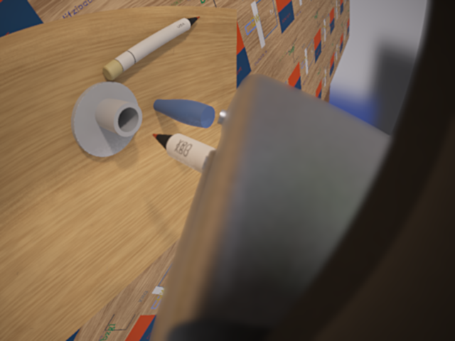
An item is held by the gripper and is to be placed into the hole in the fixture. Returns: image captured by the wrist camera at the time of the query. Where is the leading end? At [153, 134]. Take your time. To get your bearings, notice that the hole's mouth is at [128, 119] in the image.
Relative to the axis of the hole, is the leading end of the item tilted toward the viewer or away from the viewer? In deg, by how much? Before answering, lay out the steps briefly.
If it were straight, the item would be seen about 42° from end-on
It's seen about 37° from end-on
Its rear end leans 42 - 37 = 5° toward the viewer, so its leading end points away from the viewer
Answer: 5 degrees away
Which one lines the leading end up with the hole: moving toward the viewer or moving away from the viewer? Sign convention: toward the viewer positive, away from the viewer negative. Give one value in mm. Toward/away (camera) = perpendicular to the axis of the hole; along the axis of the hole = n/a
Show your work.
Leading end at [153, 134], hole at [128, 119]
Gap along the axis ≈ 41.2 mm
Pushed straight in, it lands at [123, 123]
Its miss has a component of 3.6 px toward the viewer
Scale that way ≈ 0.96 px/mm
Offset = 3.6 / 0.96 = 3.8 mm
Answer: -3.8
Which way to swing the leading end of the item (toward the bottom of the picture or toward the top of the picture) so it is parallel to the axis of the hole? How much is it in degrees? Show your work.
Leading end at [153, 134]
30 mm back along its center line: [179, 147]
If it were straight, that would be at [183, 145]
The difference has a component of 2.6 px toward the bottom of the picture
At about 1.61 px/mm, that's 2.6 / 1.61 = 1.6 mm
Its rear end leans asin(1.6 / 30) = 3° that way, so its leading end points toward the top of the picture
Answer: 3 degrees down
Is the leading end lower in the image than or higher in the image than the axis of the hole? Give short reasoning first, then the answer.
Leading end at [153, 134], hole at [128, 119]
Gap along the axis ≈ 41.2 mm
Pushed straight in, it lands at [123, 123]
Its miss has a component of 5.5 px toward the bottom of the picture
Scale that way ≈ 1.21 px/mm
Offset = 5.5 / 1.21 = 4.5 mm
Answer: Lower
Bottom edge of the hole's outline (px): [124, 131]
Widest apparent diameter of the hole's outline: 25 px
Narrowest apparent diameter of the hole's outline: 20 px
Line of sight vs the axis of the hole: 35 degrees
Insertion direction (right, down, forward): [-0.82, -0.34, 0.46]
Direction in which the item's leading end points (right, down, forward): [-0.76, -0.38, 0.52]
